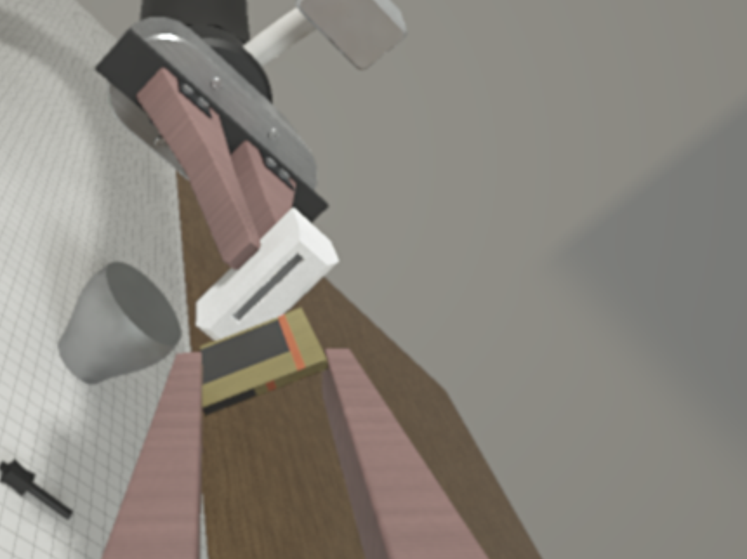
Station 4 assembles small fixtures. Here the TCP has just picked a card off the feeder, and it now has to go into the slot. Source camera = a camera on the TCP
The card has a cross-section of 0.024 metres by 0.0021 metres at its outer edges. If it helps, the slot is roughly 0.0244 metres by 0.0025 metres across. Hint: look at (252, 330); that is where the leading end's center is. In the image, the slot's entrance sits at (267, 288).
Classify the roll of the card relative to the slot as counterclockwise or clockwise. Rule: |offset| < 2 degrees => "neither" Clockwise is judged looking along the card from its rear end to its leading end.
Clockwise

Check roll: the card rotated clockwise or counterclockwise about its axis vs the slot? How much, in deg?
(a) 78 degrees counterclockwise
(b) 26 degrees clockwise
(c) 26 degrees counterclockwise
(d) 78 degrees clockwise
b

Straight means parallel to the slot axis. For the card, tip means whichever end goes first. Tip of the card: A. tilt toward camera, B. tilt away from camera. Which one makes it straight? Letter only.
A

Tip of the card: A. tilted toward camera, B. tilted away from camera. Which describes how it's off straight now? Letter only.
B

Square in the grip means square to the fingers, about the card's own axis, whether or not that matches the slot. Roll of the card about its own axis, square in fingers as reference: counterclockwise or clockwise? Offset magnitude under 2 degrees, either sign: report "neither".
Counterclockwise

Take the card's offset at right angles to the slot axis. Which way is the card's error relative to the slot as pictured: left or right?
Left

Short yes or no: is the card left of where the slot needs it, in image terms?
Yes

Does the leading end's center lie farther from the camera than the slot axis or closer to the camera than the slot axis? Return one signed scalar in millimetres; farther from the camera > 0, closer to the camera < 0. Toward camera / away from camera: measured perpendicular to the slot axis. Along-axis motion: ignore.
-2.7

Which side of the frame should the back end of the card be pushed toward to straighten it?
Left

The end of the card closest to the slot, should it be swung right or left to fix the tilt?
It should be swung right.

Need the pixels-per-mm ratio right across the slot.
3.8

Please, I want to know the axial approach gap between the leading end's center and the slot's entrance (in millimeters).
25.8 mm

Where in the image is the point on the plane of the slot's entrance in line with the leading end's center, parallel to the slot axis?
(246, 281)

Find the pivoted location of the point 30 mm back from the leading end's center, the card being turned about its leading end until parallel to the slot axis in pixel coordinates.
(262, 412)
